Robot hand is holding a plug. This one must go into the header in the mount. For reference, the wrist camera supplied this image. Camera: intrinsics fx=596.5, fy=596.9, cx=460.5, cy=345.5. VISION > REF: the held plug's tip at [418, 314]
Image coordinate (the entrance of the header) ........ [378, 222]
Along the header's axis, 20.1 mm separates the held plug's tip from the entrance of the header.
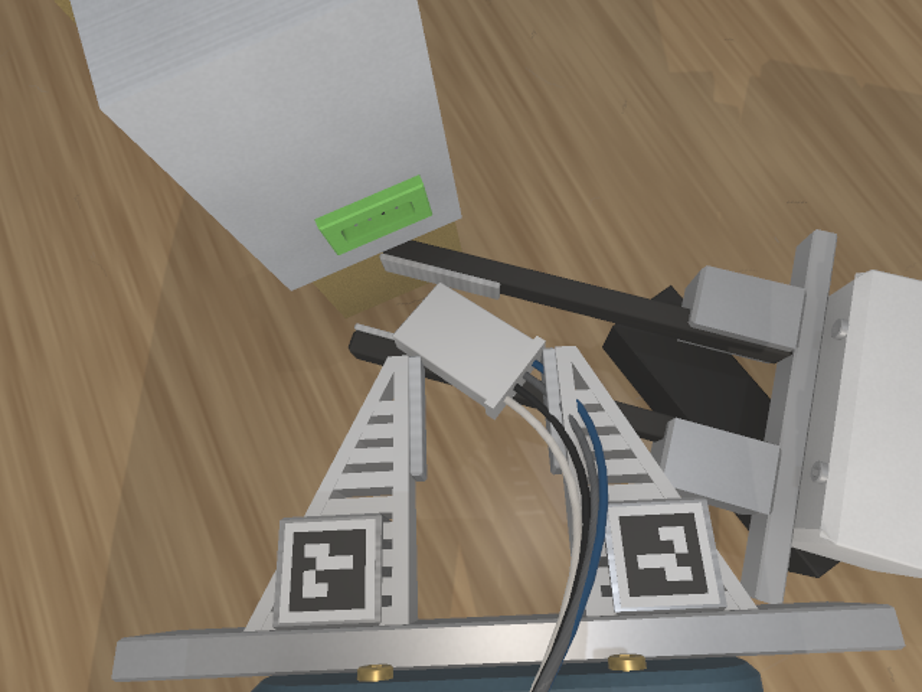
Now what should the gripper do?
Tilt the plug's tail end 31° left and 8° to the far side, pivoting on its tip. Roll it 7° counterclockwise, as seen from its tail end. Move the plug 4 mm to the near side. Then slide it straight in.
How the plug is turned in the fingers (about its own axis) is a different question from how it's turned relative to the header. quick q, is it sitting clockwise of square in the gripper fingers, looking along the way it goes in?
no
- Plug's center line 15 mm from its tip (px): [477, 353]
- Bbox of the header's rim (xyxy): [339, 200, 416, 243]
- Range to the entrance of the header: 12.5 cm
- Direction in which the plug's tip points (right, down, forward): [-0.79, -0.51, 0.34]
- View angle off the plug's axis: 65°
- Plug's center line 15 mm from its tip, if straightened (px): [446, 381]
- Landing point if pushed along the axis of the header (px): [383, 231]
